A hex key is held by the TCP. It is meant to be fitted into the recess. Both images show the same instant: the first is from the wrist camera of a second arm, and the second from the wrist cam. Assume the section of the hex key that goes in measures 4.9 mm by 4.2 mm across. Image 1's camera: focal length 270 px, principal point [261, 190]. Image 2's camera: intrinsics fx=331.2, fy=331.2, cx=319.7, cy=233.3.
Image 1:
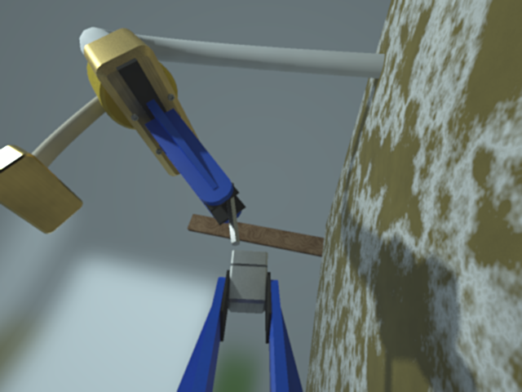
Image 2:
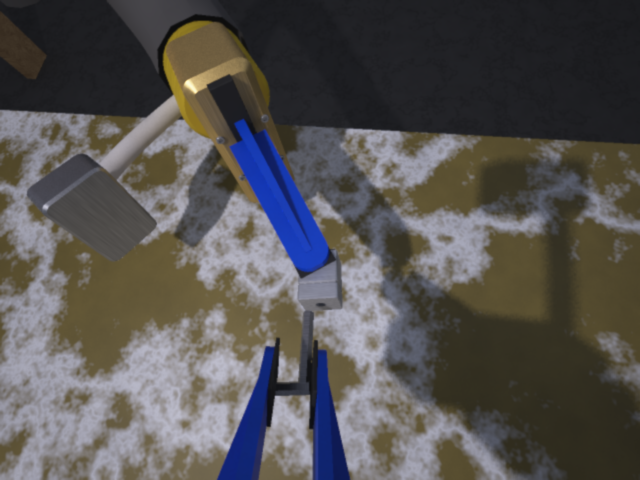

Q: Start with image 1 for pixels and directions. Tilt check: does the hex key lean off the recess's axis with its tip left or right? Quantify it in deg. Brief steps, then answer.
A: Tip at [235, 244]
20 mm back along its center line: [231, 211]
If it were straight, that would be at [238, 211]
The difference has a component of 7.1 px left
At about 1.81 px/mm, that's 7.1 / 1.81 = 3.9 mm
Its tail end leans asin(3.9 / 20) = 11° that way, so its tip points right
So: right, 11 deg
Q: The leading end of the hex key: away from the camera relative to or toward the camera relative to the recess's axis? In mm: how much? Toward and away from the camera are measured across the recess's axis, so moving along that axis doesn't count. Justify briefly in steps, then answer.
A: Image 1: tip at [235, 244], recess at [249, 258]
Image 2: tip at [308, 312], recess at [320, 304]
Let g be the gap along the axis, d the offset away from image 1's camera, and s the offset to the right in image 1
s ≈ -7.6 mm
In image 1 it looks 6.7 mm out along the axis: 0.91 g - 0.42 d - 0.01 s = 6.7
In image 2 it looks -5.2 mm across the axis (right is positive): 0.98 d + 0.21 s = -5.2
Solving: g = 5.6 mm, d = -3.7 mm
So: toward, 3.7 mm
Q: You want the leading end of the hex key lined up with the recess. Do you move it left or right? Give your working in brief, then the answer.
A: Tip at [235, 244], recess at [249, 258]
Gap along the axis ≈ 5.5 mm
Pushed straight in, it lands at [234, 254]
Its miss has a component of 15.3 px left
Scale that way ≈ 2.0 px/mm
Offset = 15.3 / 2.0 = 7.6 mm
So: right
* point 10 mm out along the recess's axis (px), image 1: [250, 240]
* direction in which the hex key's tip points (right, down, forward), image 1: [0.17, 0.77, -0.61]
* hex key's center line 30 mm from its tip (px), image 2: [303, 386]
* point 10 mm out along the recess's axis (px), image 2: [320, 327]
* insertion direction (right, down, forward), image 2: [0.00, -0.87, 0.50]
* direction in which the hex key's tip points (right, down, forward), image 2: [0.03, -0.75, 0.66]
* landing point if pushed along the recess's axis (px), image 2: [308, 299]
